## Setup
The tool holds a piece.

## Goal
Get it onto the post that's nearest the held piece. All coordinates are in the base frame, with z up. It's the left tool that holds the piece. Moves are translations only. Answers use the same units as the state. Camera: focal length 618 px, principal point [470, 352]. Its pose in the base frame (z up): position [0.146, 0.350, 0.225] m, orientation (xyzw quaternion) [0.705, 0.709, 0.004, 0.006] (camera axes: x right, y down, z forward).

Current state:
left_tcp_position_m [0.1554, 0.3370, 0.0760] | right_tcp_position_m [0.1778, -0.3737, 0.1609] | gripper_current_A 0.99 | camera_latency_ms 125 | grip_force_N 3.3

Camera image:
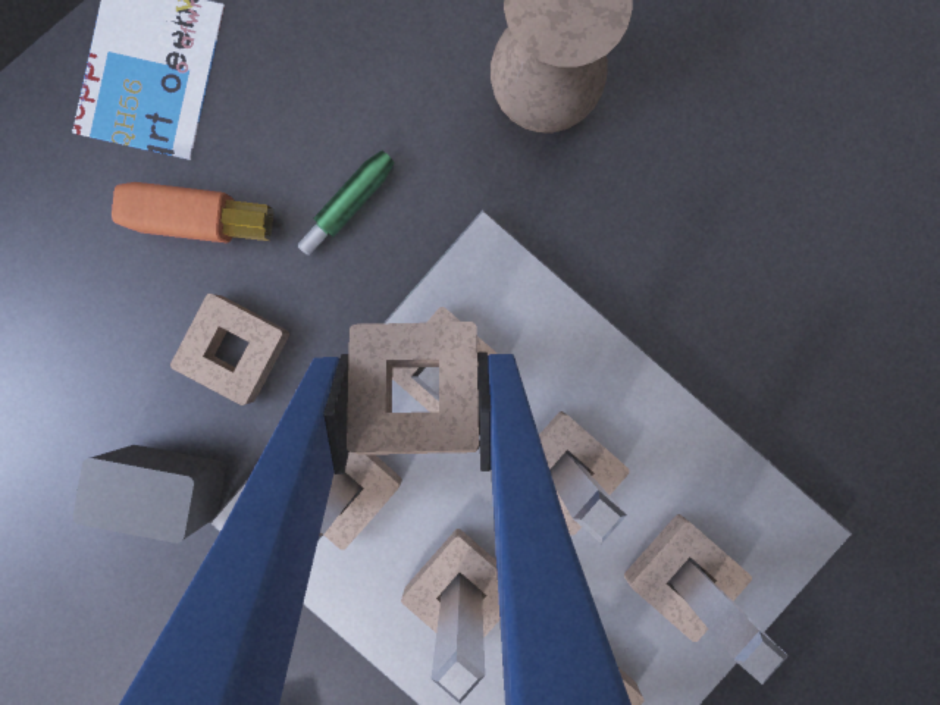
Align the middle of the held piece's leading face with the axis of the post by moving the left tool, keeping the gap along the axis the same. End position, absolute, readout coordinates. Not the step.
[0.1516, 0.3416, 0.0760]
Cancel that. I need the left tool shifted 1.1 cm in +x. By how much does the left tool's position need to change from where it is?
[0.0110, 0.0000, 0.0000]
